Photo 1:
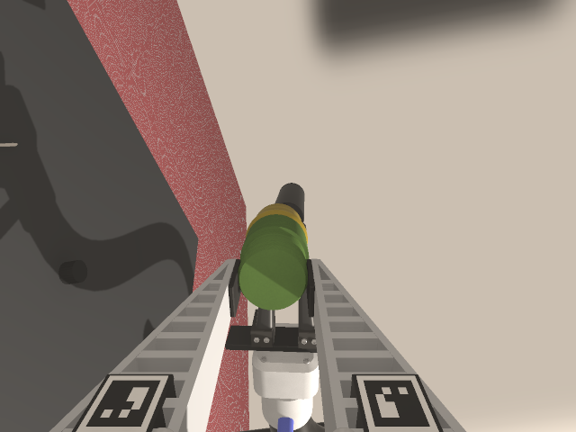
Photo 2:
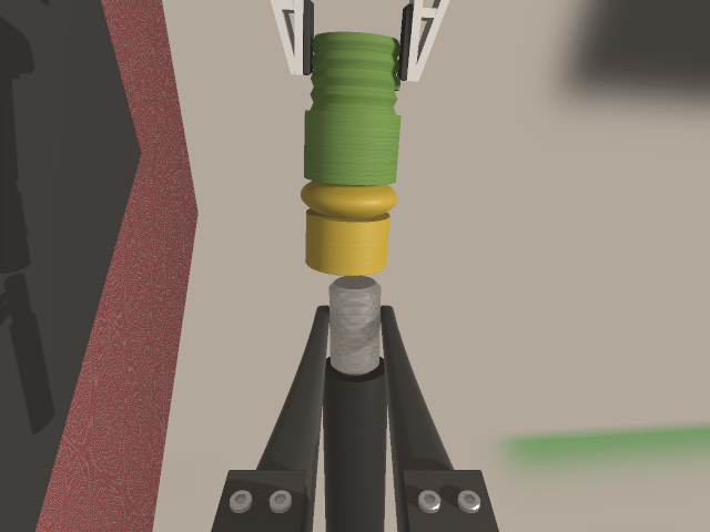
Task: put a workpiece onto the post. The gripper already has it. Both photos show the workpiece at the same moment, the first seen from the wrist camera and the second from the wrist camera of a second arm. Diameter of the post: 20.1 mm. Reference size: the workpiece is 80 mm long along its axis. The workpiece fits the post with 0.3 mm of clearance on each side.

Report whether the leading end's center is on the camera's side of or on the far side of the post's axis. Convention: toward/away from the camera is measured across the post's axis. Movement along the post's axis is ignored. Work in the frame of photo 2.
Far side

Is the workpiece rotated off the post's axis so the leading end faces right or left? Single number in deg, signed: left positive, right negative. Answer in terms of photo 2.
+3

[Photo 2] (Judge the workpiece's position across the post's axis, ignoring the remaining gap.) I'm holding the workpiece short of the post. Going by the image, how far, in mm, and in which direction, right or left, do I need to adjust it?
3.5 mm, right

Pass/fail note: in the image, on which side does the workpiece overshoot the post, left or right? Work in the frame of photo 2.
Left

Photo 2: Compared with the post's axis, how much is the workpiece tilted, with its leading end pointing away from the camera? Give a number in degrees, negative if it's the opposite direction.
0
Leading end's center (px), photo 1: (278, 226)
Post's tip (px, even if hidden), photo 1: (283, 233)
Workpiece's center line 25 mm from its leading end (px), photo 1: (276, 239)
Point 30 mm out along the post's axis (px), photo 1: (280, 248)
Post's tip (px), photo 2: (354, 282)
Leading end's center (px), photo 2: (345, 262)
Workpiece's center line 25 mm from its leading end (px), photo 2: (348, 199)
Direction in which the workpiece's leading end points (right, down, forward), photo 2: [-0.05, 0.95, 0.31]
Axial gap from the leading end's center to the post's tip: 5.8 mm
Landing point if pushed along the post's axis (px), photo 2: (346, 276)
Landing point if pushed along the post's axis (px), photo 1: (278, 224)

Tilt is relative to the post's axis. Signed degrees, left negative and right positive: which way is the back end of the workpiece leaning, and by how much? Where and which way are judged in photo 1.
+3°

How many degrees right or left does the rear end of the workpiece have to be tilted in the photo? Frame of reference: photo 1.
3° left.
